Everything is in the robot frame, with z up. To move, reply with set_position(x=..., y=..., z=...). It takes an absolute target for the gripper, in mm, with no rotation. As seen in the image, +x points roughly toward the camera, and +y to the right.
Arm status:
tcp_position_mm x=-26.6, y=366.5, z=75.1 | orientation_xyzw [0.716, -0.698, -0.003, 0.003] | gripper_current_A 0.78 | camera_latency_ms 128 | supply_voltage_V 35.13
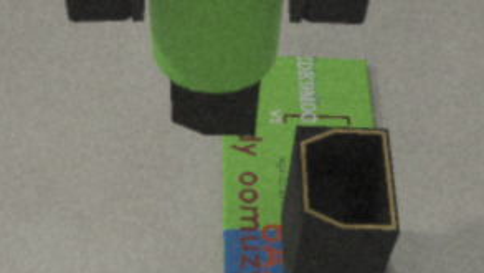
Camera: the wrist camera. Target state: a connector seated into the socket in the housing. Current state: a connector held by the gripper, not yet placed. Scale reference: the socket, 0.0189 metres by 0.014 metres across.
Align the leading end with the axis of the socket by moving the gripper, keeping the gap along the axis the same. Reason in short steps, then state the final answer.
Now at x=-26.6, y=366.5, z=75.1
Move by x=8.4, y=23.0, z=0.0
x: -26.6 + 8.4 = -18.2
y: 366.5 + 23.0 = 389.5
z: 75.1 + 0.0 = 75.1
=> set_position(x=-18.2, y=389.5, z=75.1)
